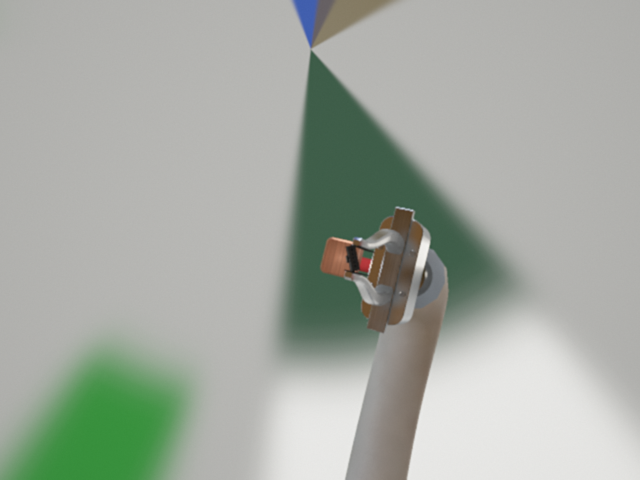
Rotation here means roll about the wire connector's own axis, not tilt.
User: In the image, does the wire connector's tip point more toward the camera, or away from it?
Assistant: toward
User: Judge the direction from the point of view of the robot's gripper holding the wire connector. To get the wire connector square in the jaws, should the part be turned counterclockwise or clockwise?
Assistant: counterclockwise
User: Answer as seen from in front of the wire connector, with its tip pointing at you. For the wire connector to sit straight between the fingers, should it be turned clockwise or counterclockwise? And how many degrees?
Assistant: 25° clockwise
